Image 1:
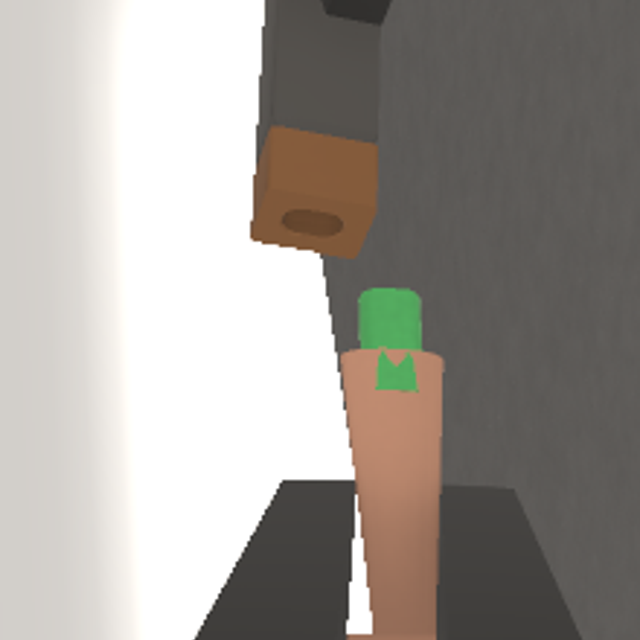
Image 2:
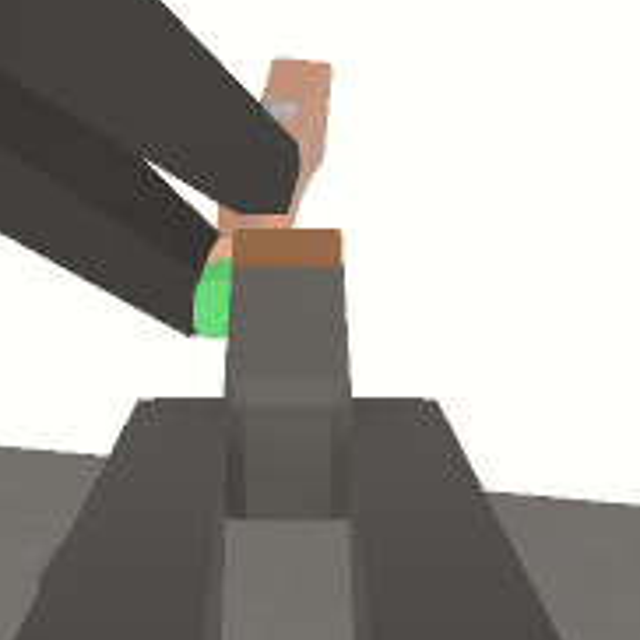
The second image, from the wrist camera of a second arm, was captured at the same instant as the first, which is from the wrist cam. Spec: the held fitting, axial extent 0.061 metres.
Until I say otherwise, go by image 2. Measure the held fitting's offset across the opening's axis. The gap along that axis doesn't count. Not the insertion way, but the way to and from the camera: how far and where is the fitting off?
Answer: 5 mm too far from the camera

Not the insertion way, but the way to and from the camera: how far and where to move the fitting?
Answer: 5 mm closer to the camera

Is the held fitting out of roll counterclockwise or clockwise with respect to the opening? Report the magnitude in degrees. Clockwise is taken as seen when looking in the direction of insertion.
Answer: 5 degrees counterclockwise

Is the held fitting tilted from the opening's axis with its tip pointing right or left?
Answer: left

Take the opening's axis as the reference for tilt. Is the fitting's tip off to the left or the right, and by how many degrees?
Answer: The left, 5°

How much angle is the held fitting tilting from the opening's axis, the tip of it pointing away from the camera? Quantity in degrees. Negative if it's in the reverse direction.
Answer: -4

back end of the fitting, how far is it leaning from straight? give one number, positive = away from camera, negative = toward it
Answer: +4°

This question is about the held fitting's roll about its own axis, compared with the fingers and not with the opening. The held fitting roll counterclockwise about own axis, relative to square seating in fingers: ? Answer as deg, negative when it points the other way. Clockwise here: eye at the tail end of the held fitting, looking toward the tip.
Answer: -10

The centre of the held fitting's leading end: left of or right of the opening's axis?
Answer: left
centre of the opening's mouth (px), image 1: [312, 224]
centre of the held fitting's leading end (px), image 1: [389, 297]
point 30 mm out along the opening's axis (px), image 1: [297, 606]
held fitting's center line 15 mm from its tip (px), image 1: [398, 503]
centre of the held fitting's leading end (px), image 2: [213, 309]
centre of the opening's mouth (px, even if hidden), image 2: [287, 290]
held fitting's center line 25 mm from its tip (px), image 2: [254, 212]
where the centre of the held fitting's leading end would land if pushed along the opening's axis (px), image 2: [210, 360]
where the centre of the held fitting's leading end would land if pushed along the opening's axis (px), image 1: [390, 196]

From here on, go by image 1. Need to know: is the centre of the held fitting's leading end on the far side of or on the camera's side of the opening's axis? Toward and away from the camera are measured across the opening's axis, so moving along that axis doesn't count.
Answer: camera's side

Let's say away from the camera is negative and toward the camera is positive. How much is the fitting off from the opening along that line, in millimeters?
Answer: +3 mm
